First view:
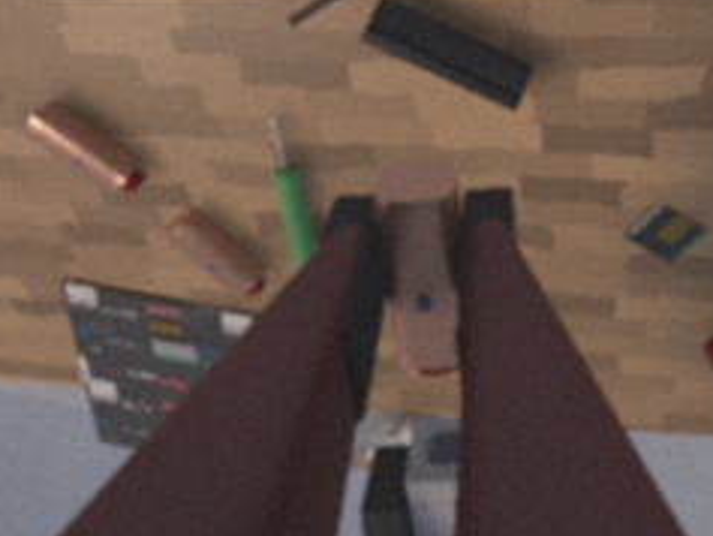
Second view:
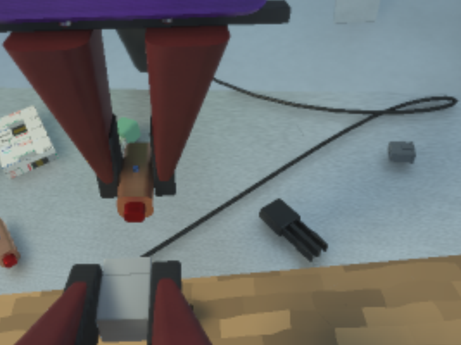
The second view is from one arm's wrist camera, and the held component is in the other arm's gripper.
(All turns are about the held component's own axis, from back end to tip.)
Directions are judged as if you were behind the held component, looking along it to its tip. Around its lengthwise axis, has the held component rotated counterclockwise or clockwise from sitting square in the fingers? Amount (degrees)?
0 deg

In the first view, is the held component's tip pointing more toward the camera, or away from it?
away

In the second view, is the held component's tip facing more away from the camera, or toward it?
toward
